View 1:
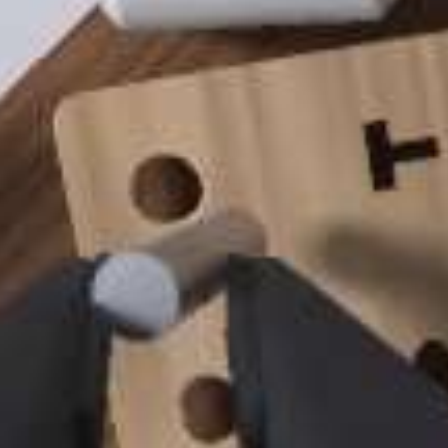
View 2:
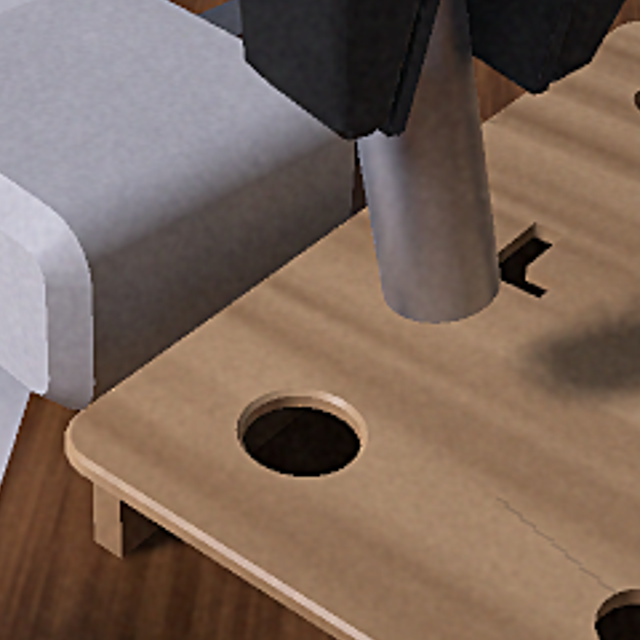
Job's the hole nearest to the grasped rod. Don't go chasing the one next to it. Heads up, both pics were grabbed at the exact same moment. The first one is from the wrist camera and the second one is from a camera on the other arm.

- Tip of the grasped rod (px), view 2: [441, 284]
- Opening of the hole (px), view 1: [167, 190]
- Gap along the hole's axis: 12 mm
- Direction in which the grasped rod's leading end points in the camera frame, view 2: [0.20, 0.82, 0.53]
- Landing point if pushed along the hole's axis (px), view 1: [241, 220]
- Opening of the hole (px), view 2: [302, 431]
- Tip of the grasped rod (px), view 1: [233, 243]
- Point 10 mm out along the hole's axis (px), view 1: [157, 206]
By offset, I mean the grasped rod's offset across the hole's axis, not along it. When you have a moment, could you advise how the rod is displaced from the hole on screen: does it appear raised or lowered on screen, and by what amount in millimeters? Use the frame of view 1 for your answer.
Lowered, 4 mm
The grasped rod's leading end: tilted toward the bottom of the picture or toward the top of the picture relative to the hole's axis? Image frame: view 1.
Down
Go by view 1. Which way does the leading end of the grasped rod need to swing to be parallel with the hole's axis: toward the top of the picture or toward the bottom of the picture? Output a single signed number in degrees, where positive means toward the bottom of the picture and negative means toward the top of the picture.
-6
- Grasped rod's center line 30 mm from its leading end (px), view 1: [159, 284]
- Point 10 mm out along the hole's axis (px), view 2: [307, 330]
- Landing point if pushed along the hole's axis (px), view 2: [428, 406]
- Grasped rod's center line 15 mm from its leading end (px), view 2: [417, 122]
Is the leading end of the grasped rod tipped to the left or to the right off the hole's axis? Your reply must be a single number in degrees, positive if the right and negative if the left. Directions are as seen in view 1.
10
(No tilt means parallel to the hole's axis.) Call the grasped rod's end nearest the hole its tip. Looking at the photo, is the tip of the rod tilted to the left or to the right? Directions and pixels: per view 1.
To the right.
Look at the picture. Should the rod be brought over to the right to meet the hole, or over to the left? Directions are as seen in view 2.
left
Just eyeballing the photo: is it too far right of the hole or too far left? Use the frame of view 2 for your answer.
It's too far right.
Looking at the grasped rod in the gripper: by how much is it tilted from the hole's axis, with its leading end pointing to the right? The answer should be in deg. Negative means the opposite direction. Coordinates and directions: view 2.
11
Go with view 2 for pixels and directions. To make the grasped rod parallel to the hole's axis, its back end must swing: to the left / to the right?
Right
